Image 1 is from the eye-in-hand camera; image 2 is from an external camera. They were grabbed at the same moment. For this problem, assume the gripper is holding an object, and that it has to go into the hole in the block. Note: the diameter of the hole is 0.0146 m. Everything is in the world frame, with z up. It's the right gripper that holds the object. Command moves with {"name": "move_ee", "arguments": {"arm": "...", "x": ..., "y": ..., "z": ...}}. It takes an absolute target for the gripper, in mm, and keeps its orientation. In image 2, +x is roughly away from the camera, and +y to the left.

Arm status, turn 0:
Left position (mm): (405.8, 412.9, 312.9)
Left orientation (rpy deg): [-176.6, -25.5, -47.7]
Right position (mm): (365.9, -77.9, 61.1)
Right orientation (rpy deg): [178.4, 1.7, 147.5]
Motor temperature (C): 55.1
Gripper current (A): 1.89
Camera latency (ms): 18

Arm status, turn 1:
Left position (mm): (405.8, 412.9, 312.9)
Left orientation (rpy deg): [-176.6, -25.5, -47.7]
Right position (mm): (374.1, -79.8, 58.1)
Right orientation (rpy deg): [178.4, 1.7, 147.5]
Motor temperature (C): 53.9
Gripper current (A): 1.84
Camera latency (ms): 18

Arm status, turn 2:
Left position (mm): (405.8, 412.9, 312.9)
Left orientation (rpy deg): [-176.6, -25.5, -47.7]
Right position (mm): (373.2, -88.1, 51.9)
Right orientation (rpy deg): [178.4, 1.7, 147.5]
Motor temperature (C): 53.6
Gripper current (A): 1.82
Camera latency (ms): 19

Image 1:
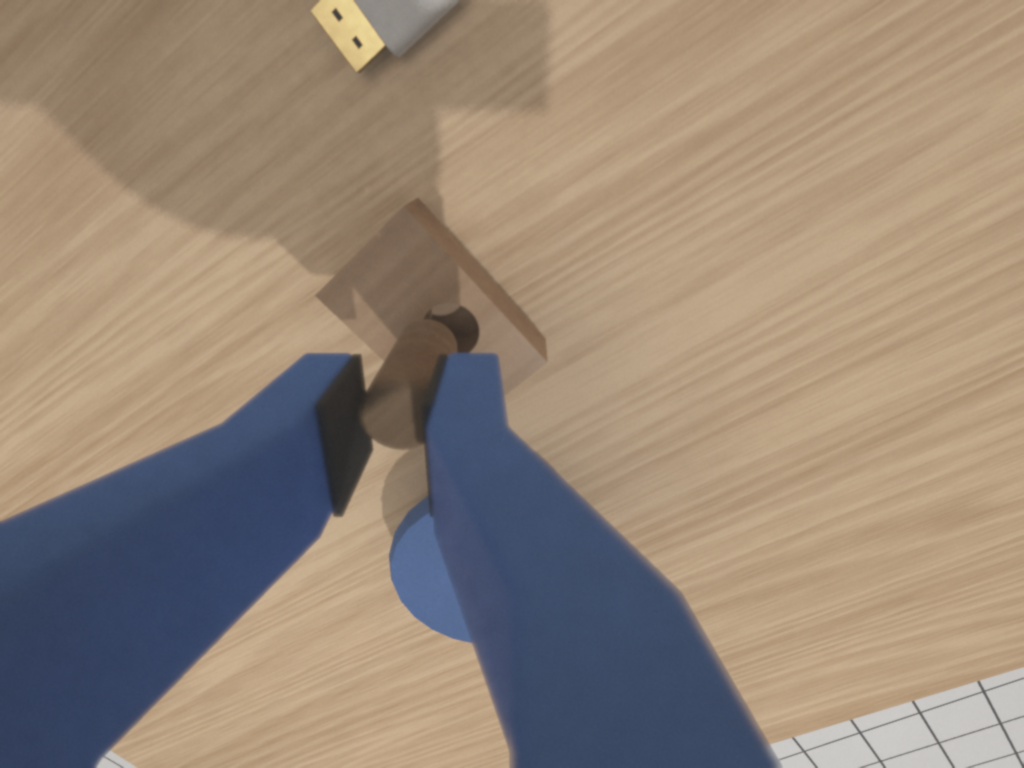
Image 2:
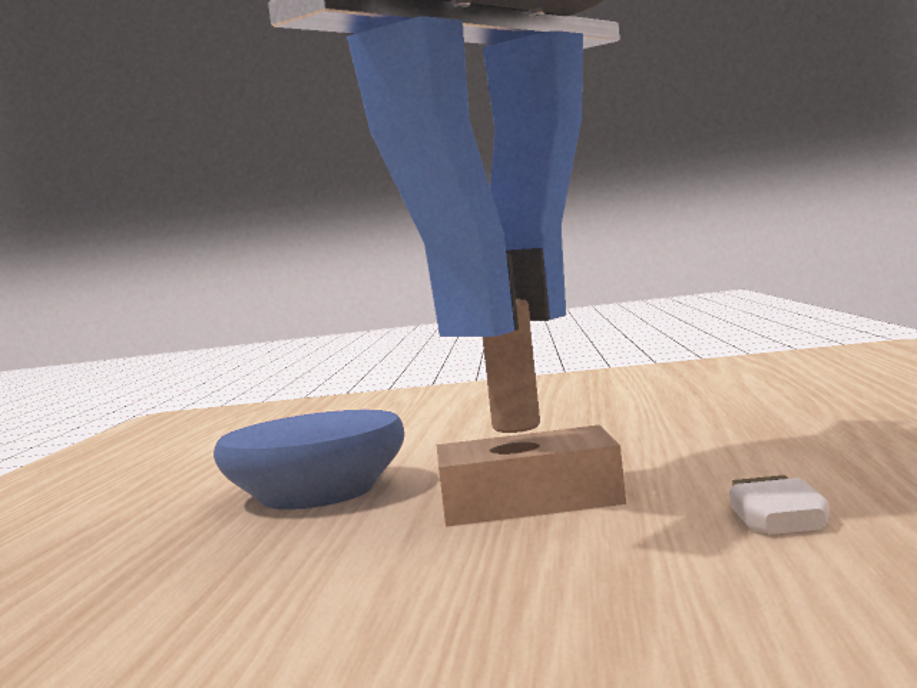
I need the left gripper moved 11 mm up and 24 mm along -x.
{"name": "move_ee", "arguments": {"arm": "left", "x": 381.8, "y": 412.9, "z": 323.9}}
